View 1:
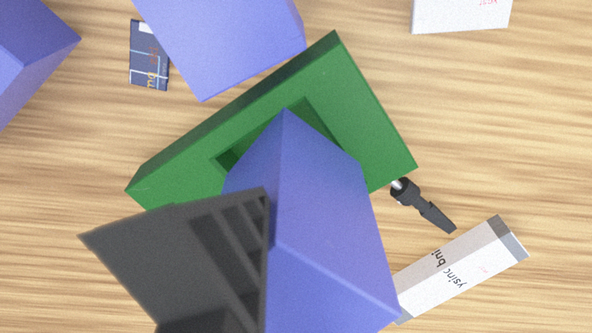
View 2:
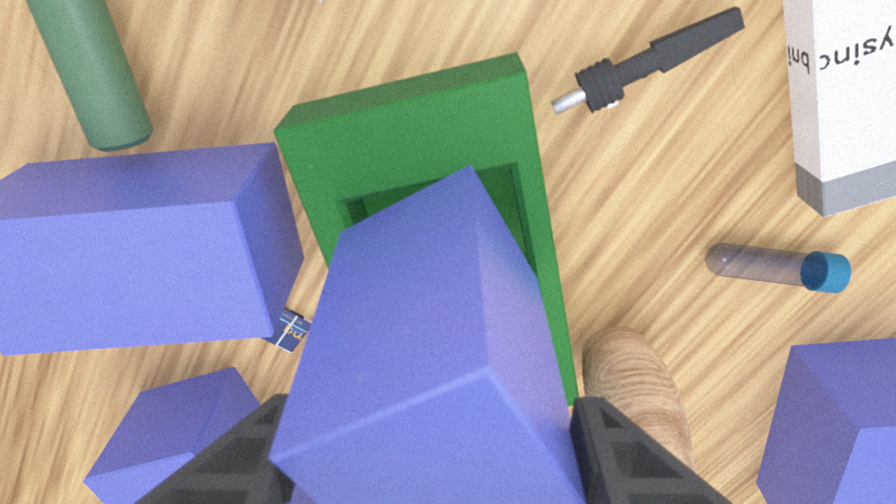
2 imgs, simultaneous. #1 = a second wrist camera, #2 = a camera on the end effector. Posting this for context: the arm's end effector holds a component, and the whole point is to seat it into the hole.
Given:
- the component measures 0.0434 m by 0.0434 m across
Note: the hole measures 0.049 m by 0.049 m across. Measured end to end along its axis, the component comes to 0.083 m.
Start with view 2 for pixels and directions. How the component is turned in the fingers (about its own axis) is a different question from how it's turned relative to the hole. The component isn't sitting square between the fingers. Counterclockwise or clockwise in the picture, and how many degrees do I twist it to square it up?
Clockwise, 30°
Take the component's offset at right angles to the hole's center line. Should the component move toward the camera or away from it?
away
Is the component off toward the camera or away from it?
toward
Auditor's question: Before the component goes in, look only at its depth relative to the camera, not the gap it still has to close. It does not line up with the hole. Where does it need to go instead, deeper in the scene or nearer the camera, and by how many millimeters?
Deeper in the scene, 2.0 mm
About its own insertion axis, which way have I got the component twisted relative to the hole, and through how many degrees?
Counterclockwise, through 16 degrees.
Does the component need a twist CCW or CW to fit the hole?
It needs a 16° twist CW.
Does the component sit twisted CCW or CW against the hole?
It sits twisted 16° CCW.
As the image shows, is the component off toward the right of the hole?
No
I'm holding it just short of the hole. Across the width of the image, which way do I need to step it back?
To the right.
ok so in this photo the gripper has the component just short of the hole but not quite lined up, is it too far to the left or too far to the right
too far to the left
